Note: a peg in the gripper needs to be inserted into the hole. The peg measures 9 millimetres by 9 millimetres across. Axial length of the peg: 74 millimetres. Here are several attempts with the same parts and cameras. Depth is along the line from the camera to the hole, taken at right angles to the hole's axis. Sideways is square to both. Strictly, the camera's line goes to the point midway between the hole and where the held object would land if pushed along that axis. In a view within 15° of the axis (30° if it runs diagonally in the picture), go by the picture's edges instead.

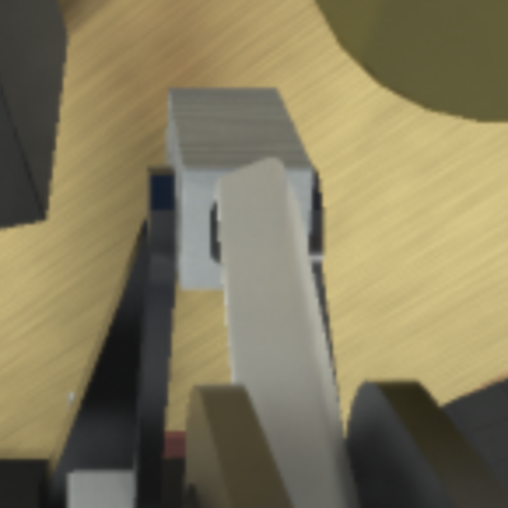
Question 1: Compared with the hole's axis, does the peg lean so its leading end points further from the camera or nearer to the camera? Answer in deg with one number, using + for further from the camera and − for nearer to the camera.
-4

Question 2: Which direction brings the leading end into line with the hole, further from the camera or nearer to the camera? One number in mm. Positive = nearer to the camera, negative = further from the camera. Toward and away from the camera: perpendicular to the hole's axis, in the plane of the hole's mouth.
-9

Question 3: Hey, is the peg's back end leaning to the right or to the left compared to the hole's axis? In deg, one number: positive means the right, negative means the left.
-4

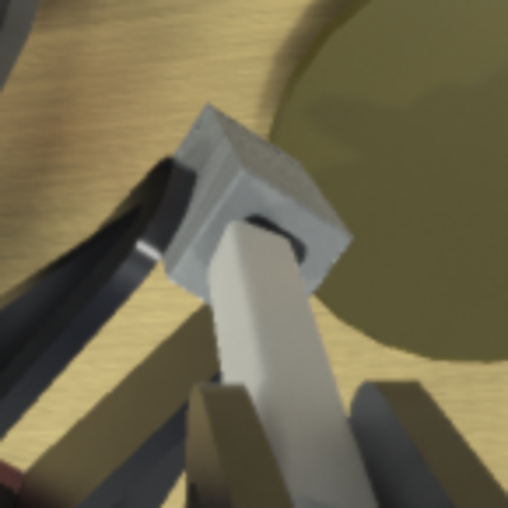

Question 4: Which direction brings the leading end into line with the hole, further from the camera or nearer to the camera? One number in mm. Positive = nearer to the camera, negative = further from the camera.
-1

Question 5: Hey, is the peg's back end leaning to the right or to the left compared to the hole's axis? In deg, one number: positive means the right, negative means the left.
-4

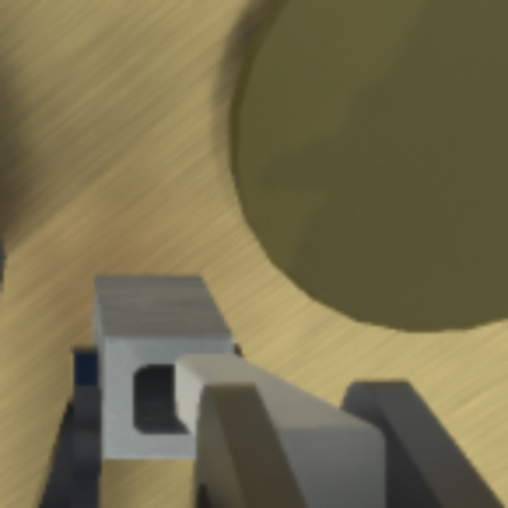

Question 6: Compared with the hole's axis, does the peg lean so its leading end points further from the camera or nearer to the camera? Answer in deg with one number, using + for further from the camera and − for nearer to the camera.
10

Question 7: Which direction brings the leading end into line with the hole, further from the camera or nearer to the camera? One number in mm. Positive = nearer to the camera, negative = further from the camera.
-2

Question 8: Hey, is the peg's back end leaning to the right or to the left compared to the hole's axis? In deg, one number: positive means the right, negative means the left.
4

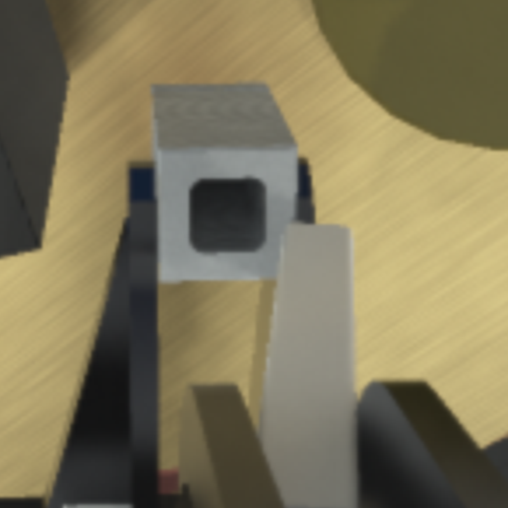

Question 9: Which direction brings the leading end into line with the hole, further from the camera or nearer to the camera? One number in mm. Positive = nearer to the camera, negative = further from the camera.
9

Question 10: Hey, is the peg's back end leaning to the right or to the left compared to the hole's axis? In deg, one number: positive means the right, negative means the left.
-8

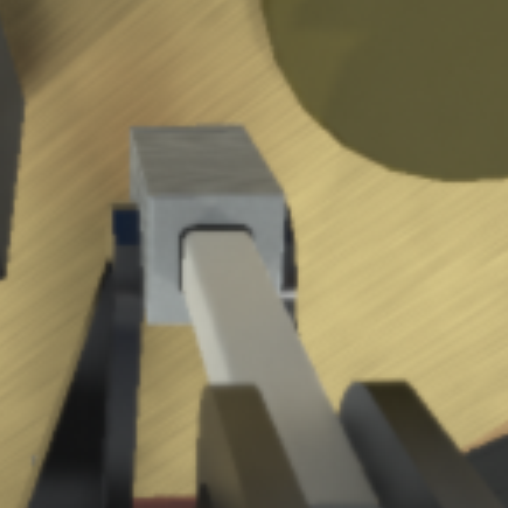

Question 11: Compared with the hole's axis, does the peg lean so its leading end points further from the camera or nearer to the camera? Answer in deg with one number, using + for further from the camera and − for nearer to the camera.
0

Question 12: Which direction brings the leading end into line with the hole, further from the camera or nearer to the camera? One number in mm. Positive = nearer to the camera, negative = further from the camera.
0

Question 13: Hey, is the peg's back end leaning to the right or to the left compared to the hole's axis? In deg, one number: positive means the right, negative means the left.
0

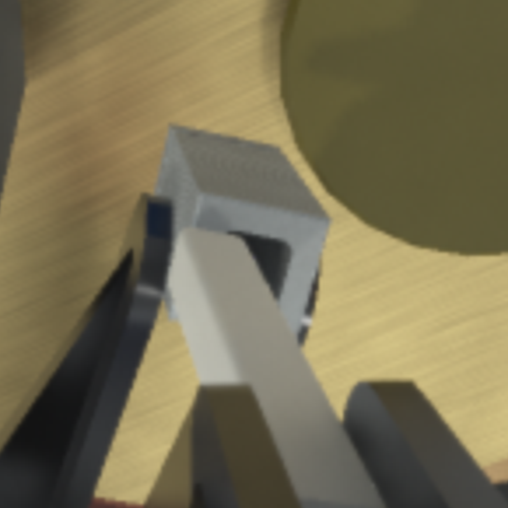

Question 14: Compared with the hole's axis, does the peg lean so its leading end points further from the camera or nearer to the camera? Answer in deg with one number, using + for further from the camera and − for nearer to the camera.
0

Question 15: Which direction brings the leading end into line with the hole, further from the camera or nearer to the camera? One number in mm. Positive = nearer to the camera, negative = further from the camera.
-4

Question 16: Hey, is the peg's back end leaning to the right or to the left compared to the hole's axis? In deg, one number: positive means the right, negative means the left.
1

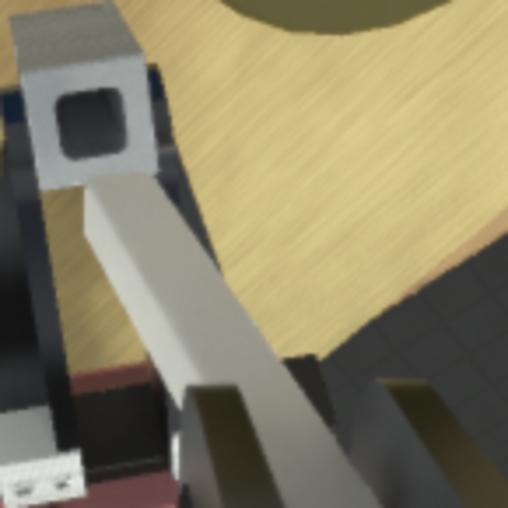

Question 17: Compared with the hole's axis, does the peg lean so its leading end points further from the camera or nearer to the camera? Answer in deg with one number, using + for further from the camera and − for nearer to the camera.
-9

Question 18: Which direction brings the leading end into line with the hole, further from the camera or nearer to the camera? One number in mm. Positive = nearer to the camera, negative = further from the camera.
3

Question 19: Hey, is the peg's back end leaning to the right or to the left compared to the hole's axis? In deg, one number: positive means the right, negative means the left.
6

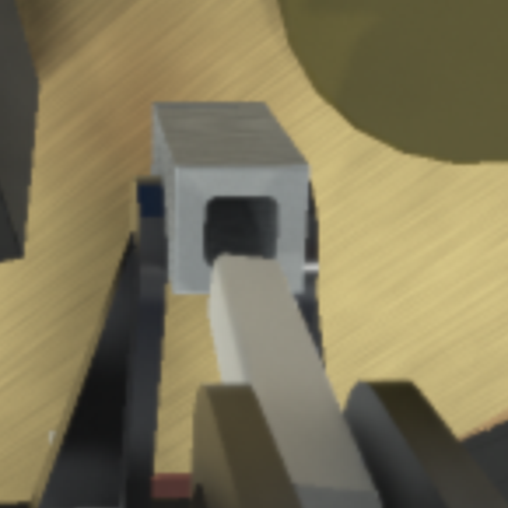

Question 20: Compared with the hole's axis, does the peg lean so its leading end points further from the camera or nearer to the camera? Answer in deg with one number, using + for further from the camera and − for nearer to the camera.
5

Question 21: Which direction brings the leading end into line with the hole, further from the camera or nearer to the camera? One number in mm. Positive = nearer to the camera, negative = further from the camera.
6

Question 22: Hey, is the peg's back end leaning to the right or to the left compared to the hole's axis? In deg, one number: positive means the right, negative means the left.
-1
